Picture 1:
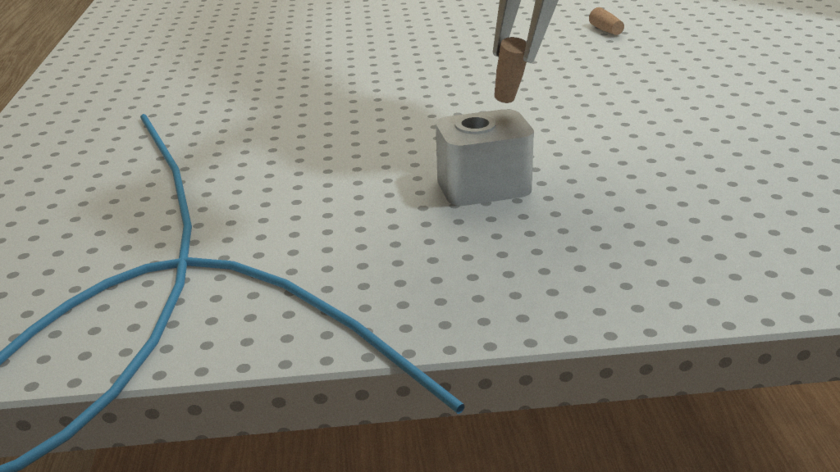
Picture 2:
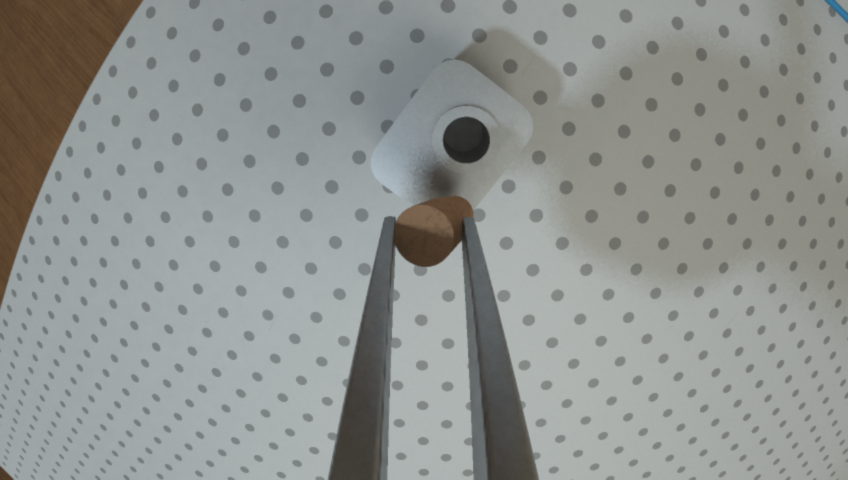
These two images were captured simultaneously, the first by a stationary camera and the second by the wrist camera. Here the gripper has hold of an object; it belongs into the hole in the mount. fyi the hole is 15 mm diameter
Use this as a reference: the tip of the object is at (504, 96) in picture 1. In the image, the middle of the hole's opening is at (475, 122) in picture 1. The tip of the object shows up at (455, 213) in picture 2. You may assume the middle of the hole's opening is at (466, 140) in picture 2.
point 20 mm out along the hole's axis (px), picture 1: (475, 87)
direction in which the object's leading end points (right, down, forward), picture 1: [-0.11, 0.70, 0.70]
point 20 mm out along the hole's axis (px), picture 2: (469, 147)
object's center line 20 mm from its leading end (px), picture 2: (437, 226)
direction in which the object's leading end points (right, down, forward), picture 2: [0.30, -0.22, 0.93]
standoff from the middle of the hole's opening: 8.2 mm
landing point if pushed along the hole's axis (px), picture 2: (455, 207)
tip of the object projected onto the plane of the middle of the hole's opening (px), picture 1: (504, 110)

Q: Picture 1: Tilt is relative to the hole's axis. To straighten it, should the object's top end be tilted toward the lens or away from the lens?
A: Away from the lens, 12.3 degrees.

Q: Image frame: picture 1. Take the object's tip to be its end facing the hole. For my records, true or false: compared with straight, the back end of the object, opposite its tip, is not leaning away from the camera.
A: True

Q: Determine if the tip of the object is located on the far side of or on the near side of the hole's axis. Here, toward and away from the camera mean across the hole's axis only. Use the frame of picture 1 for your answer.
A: far side

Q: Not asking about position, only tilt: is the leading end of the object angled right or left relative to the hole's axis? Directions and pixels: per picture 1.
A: left

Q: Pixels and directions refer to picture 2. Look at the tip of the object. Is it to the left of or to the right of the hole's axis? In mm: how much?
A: left, 3.3 mm

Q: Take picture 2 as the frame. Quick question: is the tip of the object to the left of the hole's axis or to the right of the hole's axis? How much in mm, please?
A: left, 3.3 mm
